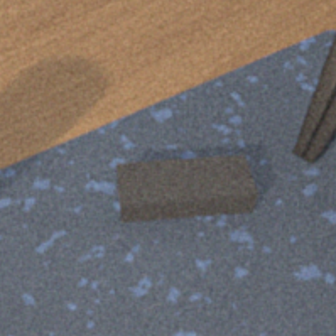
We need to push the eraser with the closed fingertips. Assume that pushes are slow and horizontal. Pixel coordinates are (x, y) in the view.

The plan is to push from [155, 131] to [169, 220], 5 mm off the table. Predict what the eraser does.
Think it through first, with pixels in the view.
In the view, it goes mostly down.
The center of mass is at [184, 188].
The push's line passes left of the center of mass.
Pushing down, left of the center of mass, turns it counterclockwise.
Answer: It slides, and turns counterclockwise by about 40° (seen from above).
